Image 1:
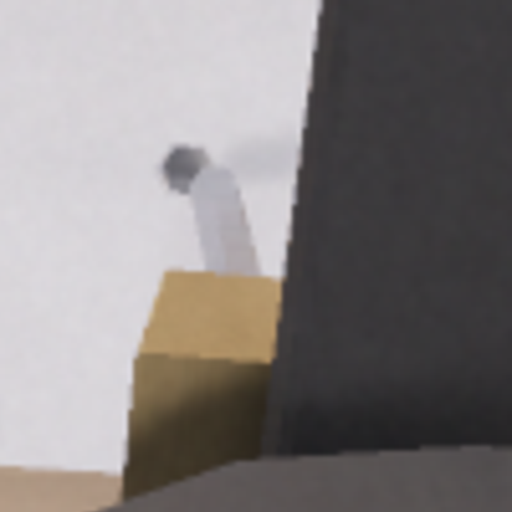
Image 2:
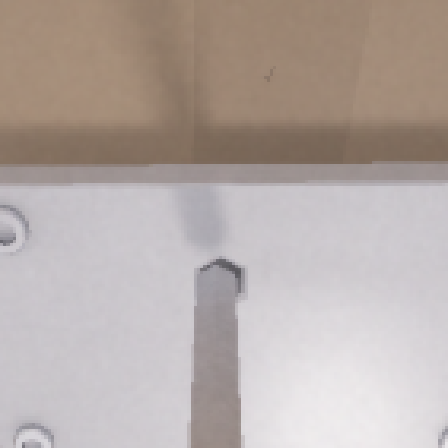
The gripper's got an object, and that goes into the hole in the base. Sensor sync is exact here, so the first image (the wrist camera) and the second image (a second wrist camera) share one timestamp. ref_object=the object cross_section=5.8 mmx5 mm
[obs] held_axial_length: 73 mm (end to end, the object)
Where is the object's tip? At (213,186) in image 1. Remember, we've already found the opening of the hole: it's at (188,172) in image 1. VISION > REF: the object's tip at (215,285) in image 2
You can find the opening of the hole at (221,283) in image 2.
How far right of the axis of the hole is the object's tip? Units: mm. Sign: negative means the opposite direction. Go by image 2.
-1

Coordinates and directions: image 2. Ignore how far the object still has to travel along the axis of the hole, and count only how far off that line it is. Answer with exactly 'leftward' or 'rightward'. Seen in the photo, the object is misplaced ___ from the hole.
leftward

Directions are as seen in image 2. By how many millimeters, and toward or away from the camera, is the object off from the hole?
2 mm toward the camera.

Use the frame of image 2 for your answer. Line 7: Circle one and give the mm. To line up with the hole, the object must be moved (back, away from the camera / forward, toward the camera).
Back, away from the camera, 2 mm
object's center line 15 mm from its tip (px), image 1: (224,233)
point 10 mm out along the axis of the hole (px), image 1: (193,200)
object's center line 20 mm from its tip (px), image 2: (215,357)
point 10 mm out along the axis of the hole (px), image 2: (221,314)
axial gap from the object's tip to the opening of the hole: 7 mm
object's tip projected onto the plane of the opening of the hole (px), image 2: (215,265)
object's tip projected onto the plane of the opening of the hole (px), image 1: (209,168)
